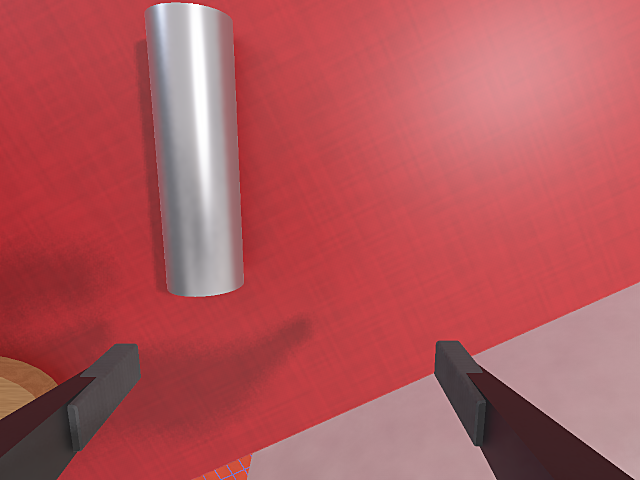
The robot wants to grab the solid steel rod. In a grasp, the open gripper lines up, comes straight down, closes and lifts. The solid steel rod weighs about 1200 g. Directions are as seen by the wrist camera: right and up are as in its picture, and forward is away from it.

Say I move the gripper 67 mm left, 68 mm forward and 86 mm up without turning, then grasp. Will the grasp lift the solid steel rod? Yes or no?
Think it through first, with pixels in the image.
Open fingertips: (70, 153) and (267, 152)
Their height above the table: 12 mm
Way in: clear.
The fingers overlap it by 27 mm from their tips.
Width at the pads: 38 mm
Once gripped, the pads press on it head-on.
Weight: about 1200 g
Center of mass: (198, 160), 4 mm horizontally from the middle of where it's gripped
The pads can hold that.
Answer: Yes
